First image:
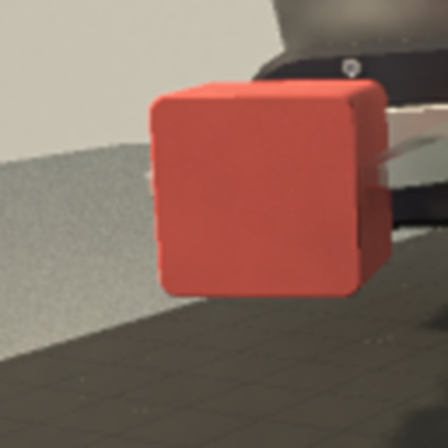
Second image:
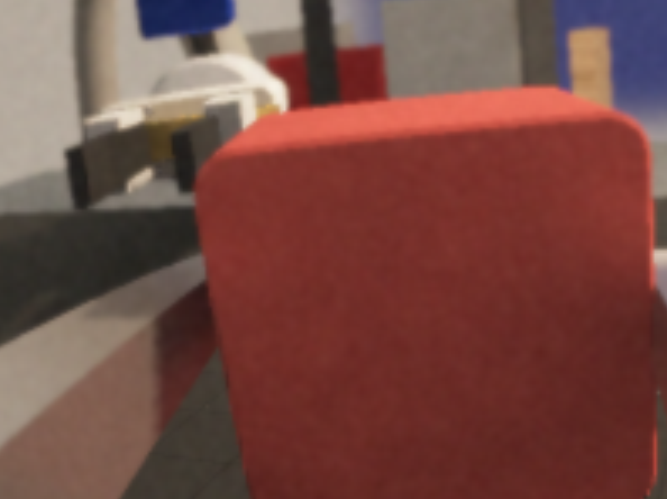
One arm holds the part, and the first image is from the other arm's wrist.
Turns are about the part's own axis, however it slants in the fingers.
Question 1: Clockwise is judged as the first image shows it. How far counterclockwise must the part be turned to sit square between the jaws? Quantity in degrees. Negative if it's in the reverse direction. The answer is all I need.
4

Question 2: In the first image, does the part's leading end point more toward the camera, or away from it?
toward
